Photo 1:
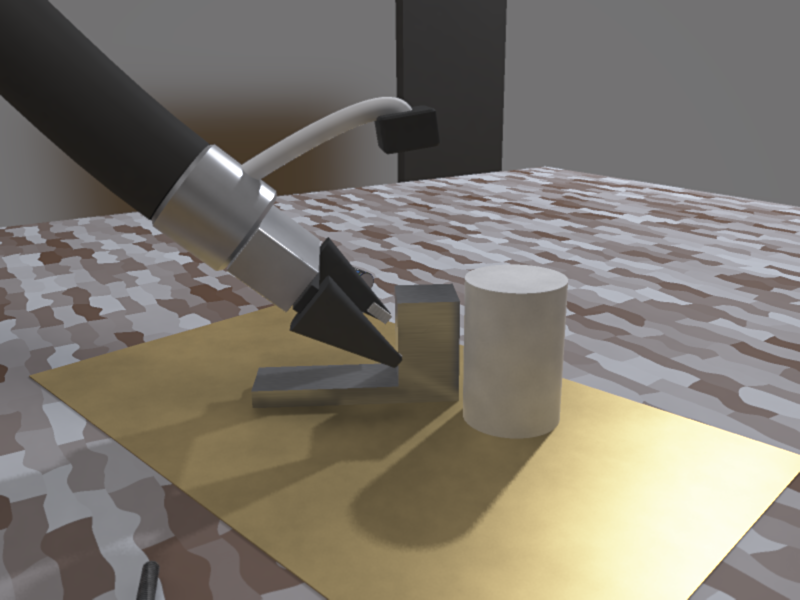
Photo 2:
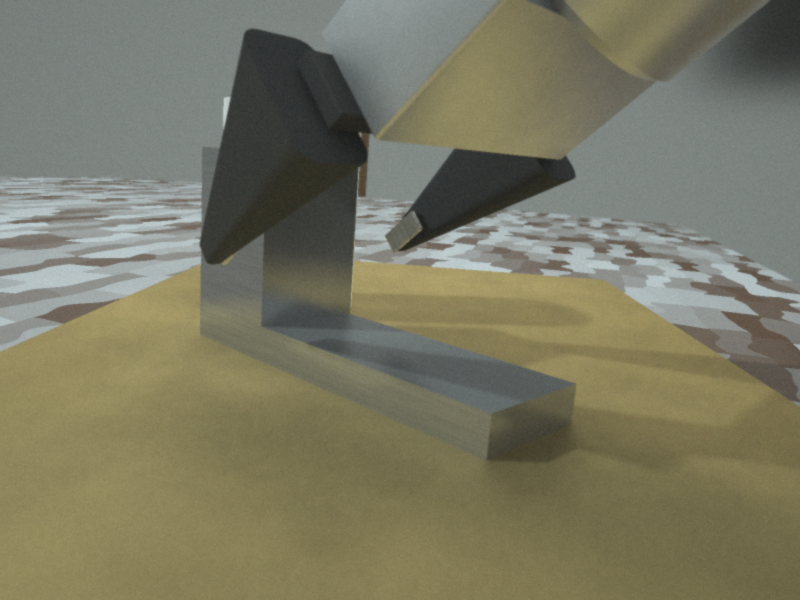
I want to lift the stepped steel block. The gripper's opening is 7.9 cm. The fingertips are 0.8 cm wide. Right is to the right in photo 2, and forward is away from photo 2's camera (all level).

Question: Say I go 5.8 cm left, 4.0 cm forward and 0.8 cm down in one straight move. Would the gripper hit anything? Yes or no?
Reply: Yes
